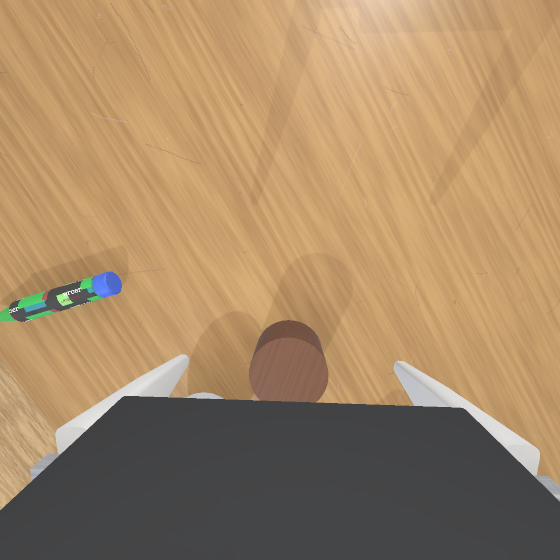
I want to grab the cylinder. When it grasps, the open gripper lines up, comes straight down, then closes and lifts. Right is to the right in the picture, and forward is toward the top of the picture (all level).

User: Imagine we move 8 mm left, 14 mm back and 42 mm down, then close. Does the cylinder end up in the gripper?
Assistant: Yes

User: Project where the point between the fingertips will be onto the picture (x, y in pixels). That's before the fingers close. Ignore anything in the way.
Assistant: [279, 353]
